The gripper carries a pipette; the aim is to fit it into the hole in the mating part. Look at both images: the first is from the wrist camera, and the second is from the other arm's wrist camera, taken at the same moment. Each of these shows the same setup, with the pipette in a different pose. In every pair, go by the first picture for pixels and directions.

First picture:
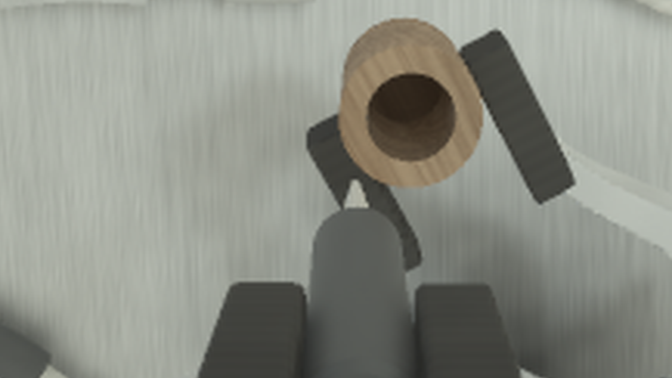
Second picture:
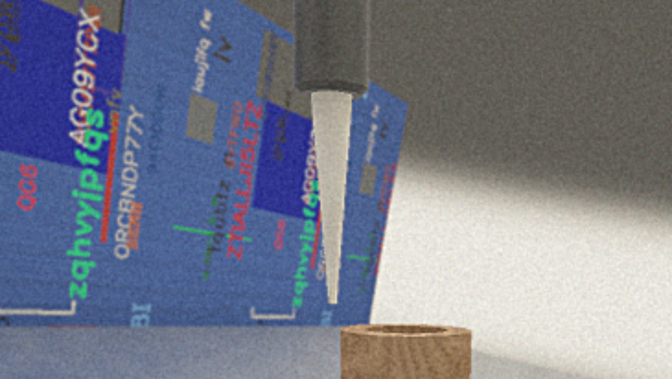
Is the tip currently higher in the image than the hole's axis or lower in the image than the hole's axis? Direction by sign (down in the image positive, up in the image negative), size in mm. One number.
9
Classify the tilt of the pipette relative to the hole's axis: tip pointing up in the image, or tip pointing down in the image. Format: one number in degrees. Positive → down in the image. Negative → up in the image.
-1
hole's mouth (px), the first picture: (411, 117)
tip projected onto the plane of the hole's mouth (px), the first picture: (355, 177)
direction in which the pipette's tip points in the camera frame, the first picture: [-0.02, -0.30, 0.95]

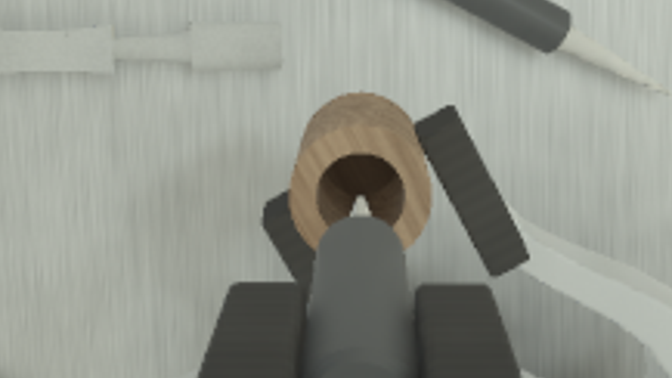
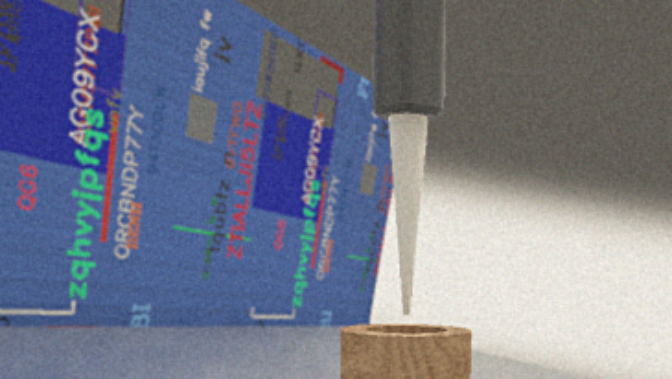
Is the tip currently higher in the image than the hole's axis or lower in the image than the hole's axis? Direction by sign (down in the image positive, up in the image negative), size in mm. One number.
0
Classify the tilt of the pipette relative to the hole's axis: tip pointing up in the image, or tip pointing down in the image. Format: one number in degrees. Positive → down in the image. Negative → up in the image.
0
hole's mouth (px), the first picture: (360, 196)
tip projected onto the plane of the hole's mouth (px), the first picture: (360, 196)
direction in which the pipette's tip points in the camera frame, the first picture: [0.00, -0.26, 0.97]

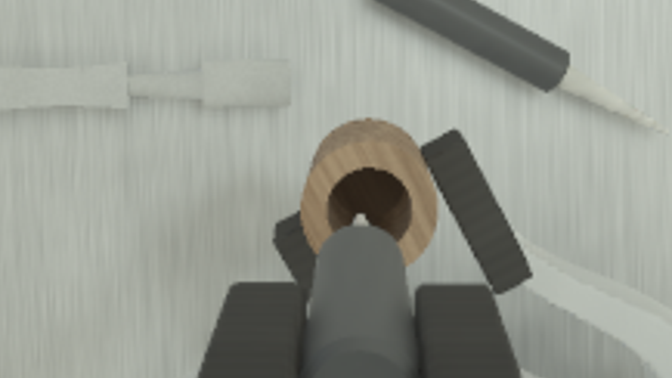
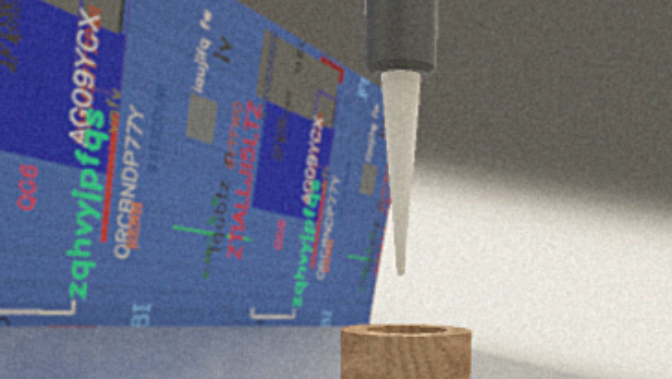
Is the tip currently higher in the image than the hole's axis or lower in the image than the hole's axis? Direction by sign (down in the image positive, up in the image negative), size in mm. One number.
-1
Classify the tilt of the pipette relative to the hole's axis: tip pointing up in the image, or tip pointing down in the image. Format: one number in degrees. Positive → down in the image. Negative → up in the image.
-1
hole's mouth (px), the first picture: (369, 210)
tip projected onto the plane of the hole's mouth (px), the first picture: (360, 207)
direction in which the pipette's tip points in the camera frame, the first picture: [-0.01, -0.21, 0.98]

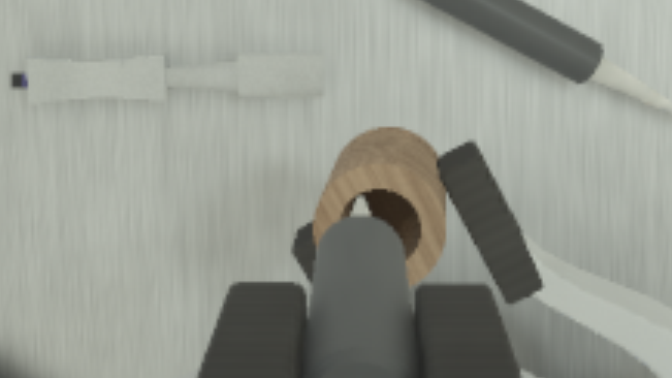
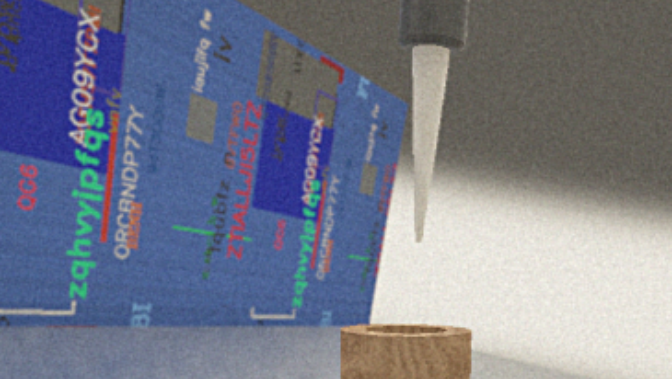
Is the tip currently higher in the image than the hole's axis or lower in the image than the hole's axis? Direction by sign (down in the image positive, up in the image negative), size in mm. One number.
-8
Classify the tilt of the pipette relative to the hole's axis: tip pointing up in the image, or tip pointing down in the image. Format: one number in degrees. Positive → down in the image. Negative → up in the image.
0
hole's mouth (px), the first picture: (379, 229)
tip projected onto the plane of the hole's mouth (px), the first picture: (366, 180)
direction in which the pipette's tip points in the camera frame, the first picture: [0.00, -0.26, 0.97]
